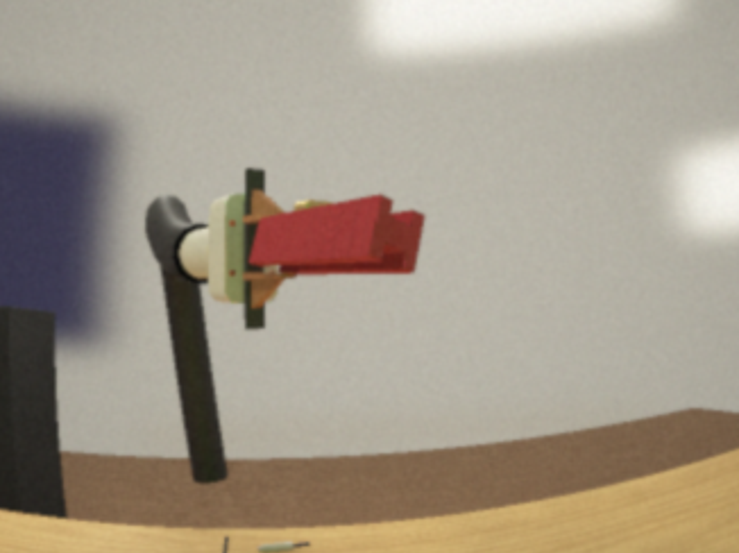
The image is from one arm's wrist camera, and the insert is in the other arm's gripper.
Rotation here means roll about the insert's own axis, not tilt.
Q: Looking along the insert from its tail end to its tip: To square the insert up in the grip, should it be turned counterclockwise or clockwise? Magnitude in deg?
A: 15 degrees clockwise
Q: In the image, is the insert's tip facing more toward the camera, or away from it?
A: Toward
